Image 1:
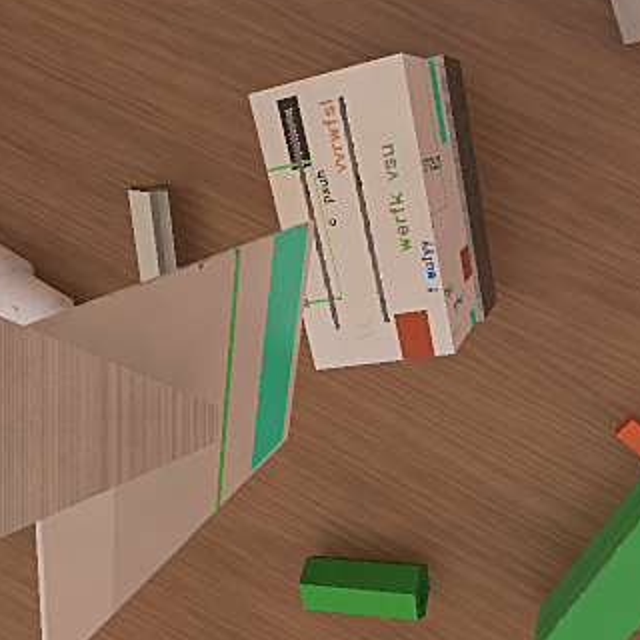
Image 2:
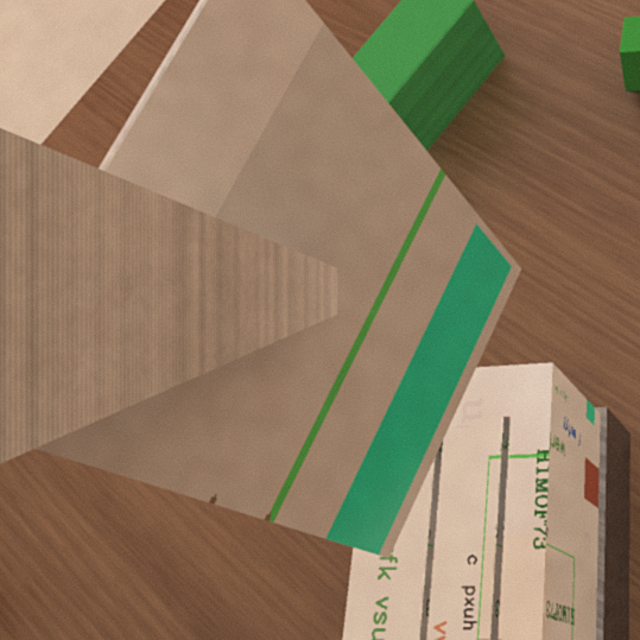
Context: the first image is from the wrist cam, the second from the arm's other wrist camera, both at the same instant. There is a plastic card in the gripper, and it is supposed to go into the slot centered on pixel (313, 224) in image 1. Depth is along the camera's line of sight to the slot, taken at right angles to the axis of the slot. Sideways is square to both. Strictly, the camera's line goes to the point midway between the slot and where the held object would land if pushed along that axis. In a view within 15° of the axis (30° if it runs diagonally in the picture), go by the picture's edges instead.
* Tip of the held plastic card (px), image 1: [298, 336]
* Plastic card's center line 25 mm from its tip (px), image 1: [250, 371]
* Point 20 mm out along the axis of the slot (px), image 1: [281, 237]
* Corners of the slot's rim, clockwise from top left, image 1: [285, 114], [290, 113], [339, 325], [334, 325]
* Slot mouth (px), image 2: [498, 560]
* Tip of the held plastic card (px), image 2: [456, 407]
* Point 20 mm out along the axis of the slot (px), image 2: [457, 544]
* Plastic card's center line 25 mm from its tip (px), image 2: [392, 361]
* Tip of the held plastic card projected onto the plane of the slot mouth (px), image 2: [503, 441]
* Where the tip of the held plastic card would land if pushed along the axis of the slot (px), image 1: [334, 310]
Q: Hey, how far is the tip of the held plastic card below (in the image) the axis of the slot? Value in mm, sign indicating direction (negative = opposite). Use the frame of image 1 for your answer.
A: +21.4
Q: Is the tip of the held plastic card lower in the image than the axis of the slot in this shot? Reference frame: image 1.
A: Yes
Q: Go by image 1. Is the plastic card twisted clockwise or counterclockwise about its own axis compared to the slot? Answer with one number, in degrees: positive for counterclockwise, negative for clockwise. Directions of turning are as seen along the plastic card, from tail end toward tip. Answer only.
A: -22
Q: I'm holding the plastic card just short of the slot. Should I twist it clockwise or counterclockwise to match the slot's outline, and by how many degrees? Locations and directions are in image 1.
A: Counterclockwise, 22 degrees.
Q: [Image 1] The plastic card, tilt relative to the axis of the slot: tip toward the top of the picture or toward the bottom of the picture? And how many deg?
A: 0°
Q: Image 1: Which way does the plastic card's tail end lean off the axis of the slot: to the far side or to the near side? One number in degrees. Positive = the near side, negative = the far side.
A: 0
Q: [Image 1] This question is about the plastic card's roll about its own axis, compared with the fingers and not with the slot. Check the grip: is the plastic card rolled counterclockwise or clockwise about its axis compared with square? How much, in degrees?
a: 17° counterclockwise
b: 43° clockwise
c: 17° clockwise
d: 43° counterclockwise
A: c
